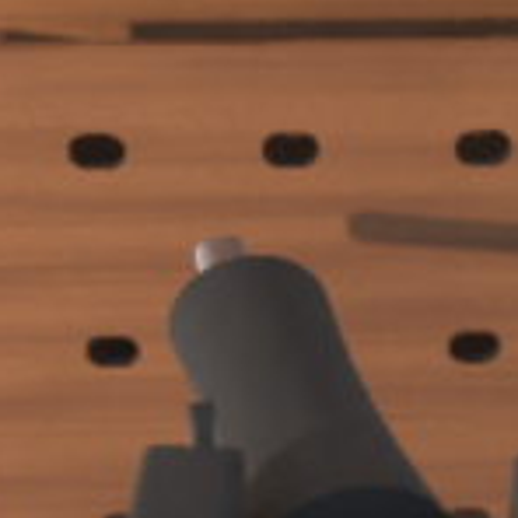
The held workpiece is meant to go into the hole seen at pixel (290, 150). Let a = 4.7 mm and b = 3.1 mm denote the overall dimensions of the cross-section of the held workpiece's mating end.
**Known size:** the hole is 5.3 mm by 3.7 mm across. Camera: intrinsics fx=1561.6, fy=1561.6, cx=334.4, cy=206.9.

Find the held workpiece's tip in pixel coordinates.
(221, 252)
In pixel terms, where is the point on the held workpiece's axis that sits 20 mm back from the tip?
(263, 351)
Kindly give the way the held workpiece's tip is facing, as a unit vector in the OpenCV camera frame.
[-0.23, -0.35, 0.91]
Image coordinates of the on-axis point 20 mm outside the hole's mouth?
(289, 256)
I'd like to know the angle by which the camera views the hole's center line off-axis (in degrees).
25
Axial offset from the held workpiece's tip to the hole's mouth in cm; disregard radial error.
0.91 cm
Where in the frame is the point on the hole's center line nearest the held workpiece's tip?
(290, 195)
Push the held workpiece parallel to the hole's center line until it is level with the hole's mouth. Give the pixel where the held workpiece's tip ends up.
(225, 205)
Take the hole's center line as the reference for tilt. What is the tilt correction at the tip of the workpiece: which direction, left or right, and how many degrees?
Right, 11°
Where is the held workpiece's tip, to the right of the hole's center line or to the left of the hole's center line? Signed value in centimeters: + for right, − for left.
-0.57
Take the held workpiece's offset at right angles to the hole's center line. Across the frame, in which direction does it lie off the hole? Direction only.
left
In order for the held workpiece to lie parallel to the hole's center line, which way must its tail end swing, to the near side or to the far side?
far side
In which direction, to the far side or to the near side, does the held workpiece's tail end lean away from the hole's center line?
near side
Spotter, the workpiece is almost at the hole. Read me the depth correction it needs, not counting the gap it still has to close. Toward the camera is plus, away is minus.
+6.0 mm
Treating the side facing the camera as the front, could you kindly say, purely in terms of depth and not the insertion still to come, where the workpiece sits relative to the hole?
Behind it
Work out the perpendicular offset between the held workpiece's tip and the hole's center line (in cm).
0.82
